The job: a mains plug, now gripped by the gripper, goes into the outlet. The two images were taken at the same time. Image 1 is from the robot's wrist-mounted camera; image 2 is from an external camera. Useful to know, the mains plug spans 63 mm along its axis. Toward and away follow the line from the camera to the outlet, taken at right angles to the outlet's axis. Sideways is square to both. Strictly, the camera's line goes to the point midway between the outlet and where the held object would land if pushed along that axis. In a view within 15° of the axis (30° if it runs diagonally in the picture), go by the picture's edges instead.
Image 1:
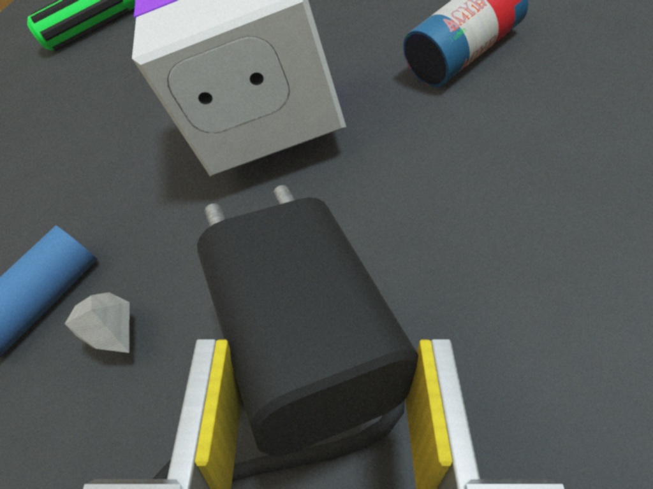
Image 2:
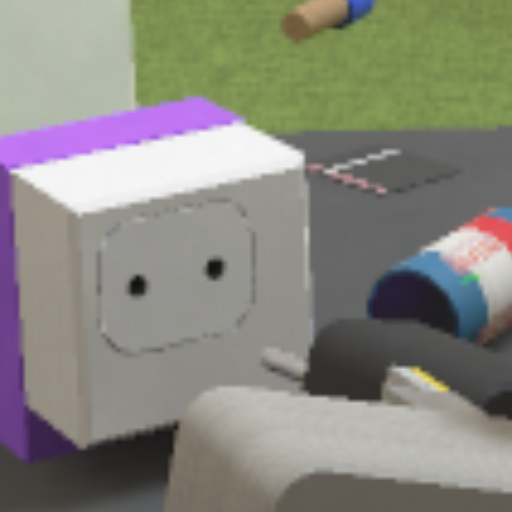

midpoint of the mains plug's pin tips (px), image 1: [247, 199]
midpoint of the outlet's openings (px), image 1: [230, 88]
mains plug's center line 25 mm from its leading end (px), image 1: [276, 264]
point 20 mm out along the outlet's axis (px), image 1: [235, 123]
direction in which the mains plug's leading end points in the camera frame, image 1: [-0.38, -0.68, 0.63]
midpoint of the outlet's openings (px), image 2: [176, 277]
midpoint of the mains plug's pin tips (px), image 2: [303, 357]
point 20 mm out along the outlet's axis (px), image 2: [220, 305]
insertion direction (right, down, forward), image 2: [-0.42, -0.10, 0.90]
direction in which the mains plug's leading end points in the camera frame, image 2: [-0.59, -0.08, 0.80]
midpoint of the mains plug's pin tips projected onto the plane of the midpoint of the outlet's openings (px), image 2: [176, 277]
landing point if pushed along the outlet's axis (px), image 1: [230, 88]

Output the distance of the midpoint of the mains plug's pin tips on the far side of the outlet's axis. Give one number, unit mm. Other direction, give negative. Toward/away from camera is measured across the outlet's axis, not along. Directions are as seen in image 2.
0

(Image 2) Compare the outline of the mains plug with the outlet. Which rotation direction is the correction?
Counterclockwise

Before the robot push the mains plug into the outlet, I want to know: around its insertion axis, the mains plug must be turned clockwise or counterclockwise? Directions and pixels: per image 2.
Counterclockwise

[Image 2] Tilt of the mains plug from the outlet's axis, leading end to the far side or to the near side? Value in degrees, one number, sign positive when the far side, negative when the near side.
-8.6

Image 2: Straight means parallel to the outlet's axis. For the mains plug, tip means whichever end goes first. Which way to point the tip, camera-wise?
Away from the camera.
